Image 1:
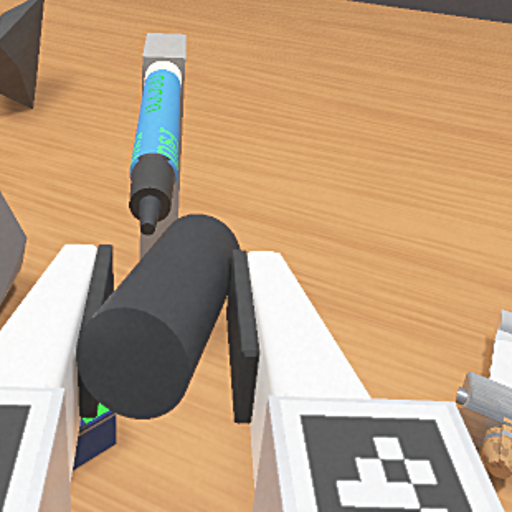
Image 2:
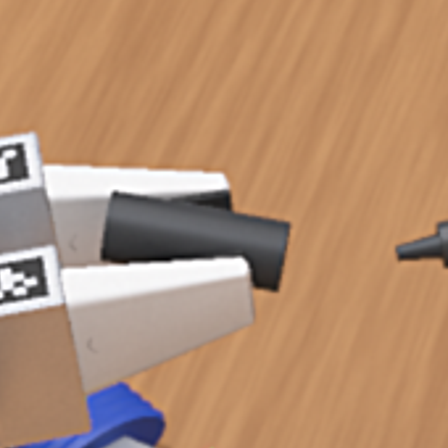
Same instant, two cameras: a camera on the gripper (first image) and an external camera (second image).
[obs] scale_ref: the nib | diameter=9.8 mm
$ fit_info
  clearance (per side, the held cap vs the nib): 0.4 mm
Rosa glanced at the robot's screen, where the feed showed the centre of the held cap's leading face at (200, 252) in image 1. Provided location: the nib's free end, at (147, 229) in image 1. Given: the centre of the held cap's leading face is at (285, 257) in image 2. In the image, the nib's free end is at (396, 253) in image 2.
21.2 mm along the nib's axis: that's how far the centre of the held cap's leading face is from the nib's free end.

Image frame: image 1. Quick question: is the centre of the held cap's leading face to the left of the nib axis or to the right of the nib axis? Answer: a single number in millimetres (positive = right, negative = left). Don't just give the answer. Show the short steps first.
Leading end at (200, 252), nib at (147, 229)
Gap along the axis ≈ 21.2 mm
Pushed straight on, it lands at (198, 182)
Its miss has a component of 49.2 px right
Scale that way ≈ 5.16 px/mm
Offset = 49.2 / 5.16 = 9.5 mm
=> 9.5
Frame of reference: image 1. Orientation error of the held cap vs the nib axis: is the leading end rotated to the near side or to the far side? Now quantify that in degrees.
15° to the far side
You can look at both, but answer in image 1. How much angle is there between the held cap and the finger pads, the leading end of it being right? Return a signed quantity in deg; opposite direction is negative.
15
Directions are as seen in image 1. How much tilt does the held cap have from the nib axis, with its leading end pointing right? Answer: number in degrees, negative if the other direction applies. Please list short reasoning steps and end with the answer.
Leading end at (200, 252)
30 mm back along its center line: (139, 351)
If it were straight, that would be at (204, 414)
The difference has a component of 67.9 px left
At about 8.71 px/mm, that's 67.9 / 8.71 = 7.8 mm
Its rear end leans asin(7.8 / 30) = 15° that way, so its leading end points right
=> 15
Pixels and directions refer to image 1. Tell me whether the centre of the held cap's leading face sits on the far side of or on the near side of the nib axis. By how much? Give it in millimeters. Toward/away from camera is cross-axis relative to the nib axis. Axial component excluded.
11.2 mm to the near side
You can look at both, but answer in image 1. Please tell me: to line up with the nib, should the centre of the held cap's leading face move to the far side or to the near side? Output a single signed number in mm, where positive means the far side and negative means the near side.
11.2
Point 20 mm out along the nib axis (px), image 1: (140, 299)
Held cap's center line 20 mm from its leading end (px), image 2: (176, 237)
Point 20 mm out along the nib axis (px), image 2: (291, 273)
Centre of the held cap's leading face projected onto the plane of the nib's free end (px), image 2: (399, 236)
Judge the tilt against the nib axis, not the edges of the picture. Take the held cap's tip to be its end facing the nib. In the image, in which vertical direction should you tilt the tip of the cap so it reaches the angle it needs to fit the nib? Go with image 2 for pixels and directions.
Up
